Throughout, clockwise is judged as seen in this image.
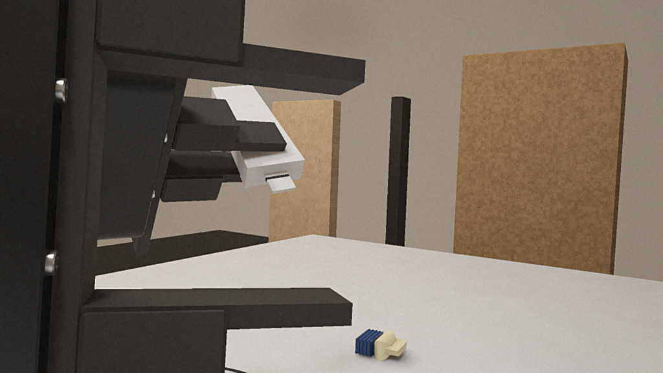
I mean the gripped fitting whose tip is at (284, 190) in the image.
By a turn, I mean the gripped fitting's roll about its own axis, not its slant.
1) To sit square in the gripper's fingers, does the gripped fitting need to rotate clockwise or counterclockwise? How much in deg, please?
clockwise, 10.2 degrees
